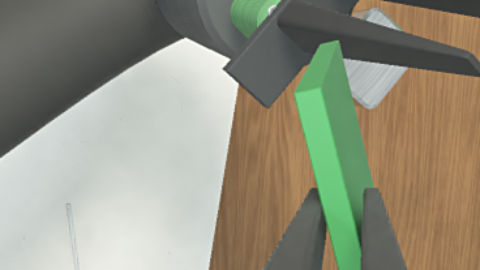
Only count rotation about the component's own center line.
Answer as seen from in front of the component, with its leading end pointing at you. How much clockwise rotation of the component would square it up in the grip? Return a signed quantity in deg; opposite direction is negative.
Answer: -13
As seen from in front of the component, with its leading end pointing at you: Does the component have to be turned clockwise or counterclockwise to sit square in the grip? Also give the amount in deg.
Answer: Counterclockwise, 13°
